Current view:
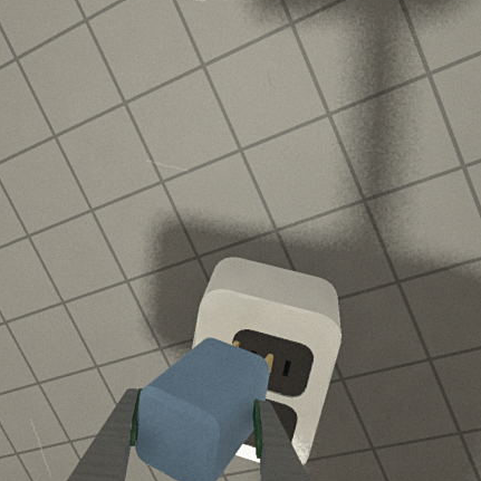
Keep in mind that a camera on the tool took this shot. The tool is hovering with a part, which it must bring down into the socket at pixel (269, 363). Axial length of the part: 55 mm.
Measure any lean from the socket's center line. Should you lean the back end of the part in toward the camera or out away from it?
away
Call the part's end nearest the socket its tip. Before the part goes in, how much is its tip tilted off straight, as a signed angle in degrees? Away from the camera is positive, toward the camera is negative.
+7°
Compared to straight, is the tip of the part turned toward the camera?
No
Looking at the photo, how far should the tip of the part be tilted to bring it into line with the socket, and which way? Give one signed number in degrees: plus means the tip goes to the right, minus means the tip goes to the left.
-17°
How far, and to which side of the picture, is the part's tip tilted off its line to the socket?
17° to the right
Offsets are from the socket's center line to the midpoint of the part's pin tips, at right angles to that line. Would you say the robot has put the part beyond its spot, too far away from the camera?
No
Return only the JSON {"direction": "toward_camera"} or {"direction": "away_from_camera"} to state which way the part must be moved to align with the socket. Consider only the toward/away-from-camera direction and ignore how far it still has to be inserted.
{"direction": "away_from_camera"}
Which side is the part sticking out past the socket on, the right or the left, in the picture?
left
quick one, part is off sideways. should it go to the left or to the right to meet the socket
to the right
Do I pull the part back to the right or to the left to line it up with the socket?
right
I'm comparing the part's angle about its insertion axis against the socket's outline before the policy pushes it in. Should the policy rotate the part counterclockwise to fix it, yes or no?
No.
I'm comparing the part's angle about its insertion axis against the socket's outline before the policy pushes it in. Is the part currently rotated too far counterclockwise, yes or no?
Yes.
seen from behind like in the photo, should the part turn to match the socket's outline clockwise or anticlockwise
clockwise
